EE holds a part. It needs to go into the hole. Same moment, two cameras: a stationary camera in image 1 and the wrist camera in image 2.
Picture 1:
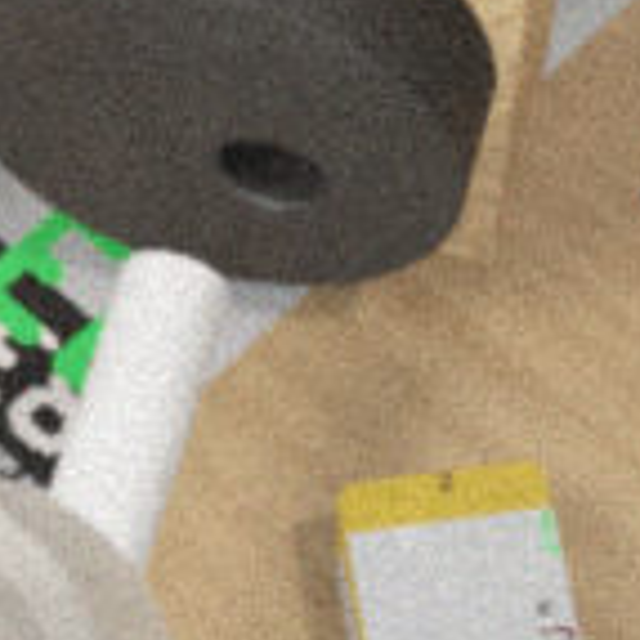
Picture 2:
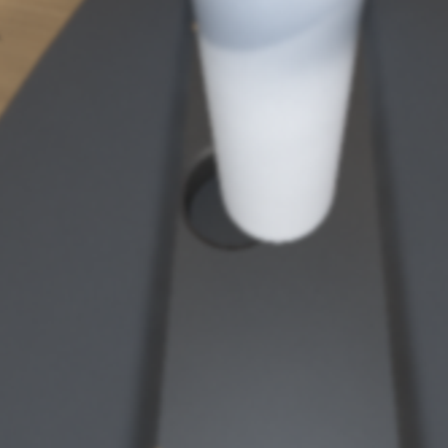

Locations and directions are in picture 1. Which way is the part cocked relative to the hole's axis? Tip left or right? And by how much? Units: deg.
0°
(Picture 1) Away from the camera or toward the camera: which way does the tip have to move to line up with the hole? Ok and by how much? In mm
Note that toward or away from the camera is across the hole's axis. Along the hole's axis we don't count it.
4.0 mm away
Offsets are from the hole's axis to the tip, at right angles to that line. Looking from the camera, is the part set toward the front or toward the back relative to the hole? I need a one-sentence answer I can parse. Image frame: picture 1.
It is set toward the front.
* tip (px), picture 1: (176, 283)
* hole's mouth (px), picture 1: (269, 176)
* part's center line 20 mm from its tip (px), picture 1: (139, 399)
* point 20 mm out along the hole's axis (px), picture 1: (235, 287)
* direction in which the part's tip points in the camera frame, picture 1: [0.26, -0.87, 0.42]
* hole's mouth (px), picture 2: (233, 194)
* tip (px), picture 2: (277, 184)
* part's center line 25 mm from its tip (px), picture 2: (277, 129)
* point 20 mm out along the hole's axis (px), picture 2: (228, 159)
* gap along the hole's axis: 24.4 mm
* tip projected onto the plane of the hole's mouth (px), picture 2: (278, 225)
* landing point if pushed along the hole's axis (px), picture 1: (220, 146)
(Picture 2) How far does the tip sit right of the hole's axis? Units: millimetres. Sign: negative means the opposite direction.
7.7
